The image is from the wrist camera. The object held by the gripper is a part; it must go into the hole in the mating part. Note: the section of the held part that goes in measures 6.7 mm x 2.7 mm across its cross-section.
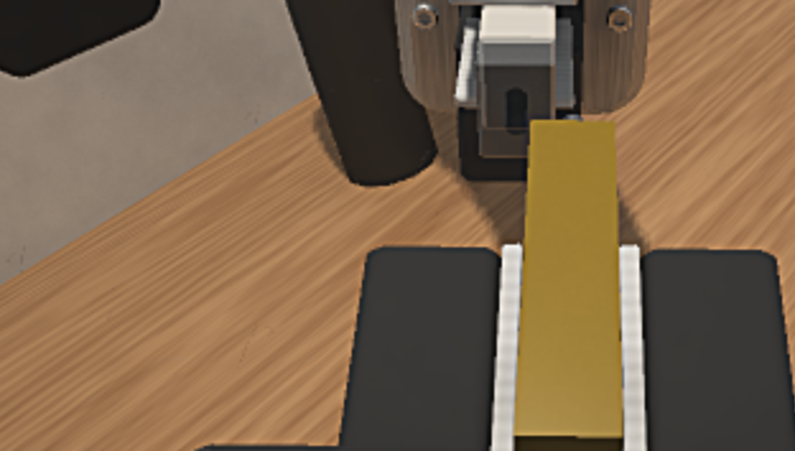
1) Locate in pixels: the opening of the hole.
[516, 112]

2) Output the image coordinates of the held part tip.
[572, 134]

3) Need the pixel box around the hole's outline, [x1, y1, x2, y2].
[504, 88, 528, 135]

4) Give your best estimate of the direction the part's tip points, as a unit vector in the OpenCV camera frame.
[0.02, -0.78, 0.62]

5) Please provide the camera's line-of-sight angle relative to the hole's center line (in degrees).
30

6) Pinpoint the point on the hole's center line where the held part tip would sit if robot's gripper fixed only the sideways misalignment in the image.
[514, 154]

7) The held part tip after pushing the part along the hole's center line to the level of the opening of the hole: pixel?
[571, 92]

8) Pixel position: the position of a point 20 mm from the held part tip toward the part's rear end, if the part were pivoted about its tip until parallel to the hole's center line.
[576, 236]

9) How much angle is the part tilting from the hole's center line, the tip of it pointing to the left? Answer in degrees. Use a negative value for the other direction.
-1

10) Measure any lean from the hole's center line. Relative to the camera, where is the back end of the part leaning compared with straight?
Away from the camera

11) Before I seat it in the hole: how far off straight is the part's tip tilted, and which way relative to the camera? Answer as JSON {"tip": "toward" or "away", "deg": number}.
{"tip": "toward", "deg": 11}

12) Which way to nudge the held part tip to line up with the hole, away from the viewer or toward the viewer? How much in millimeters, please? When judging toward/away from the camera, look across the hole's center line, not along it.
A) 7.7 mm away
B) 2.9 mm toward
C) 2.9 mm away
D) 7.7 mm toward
C

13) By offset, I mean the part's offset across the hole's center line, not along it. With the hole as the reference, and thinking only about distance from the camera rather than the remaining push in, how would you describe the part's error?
Closer to the camera than the target

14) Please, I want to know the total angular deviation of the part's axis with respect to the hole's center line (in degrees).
11
